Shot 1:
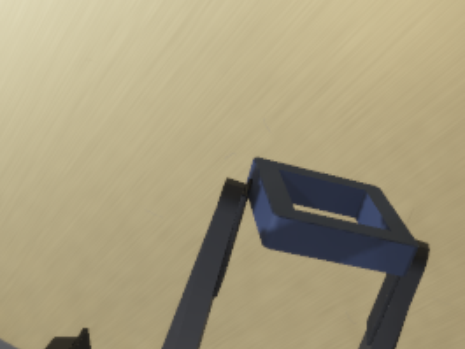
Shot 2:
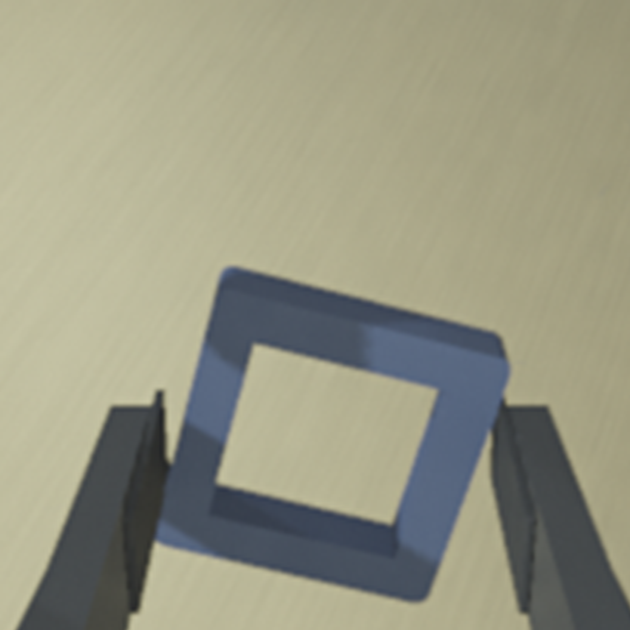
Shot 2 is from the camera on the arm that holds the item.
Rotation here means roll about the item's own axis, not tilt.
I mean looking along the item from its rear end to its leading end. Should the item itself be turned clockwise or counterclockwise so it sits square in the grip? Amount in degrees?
15° counterclockwise
